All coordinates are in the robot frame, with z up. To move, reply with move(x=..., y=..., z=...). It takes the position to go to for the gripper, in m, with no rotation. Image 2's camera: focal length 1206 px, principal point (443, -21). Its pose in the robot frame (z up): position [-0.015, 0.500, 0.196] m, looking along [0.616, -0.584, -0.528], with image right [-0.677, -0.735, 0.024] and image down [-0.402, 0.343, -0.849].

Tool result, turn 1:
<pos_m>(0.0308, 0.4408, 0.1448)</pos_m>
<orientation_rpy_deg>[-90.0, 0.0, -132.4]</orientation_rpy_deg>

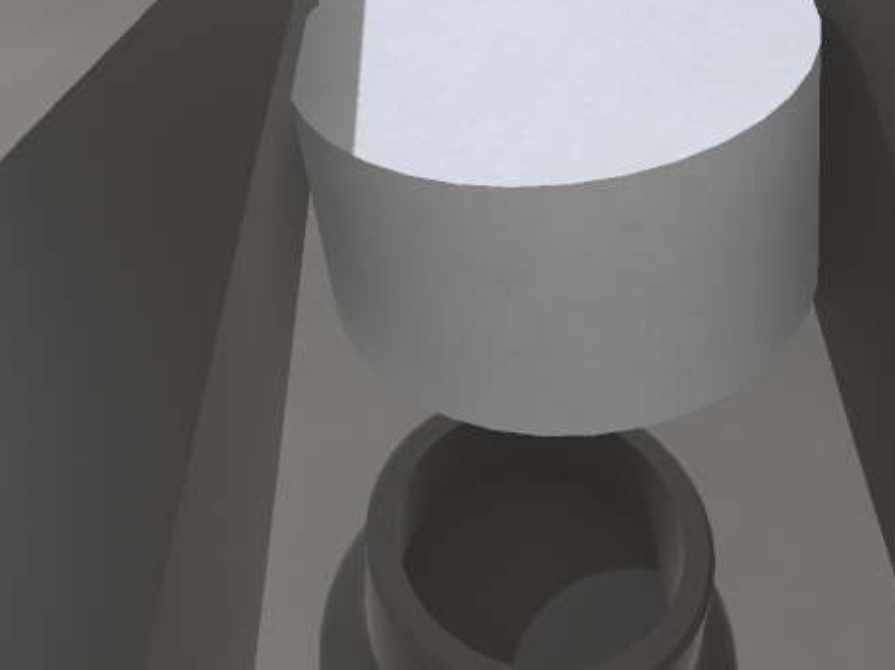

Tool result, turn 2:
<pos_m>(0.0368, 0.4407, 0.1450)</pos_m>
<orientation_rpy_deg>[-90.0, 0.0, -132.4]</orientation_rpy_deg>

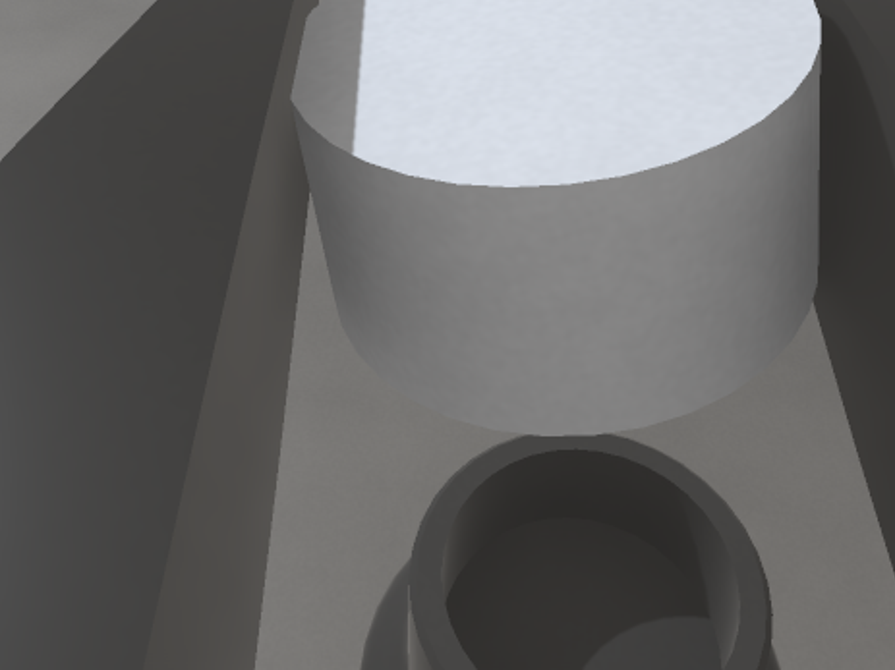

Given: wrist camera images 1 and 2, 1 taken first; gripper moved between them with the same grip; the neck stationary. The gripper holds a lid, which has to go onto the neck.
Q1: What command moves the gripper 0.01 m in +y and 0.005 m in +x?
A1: move(x=0.0418, y=0.4507, z=0.1450)
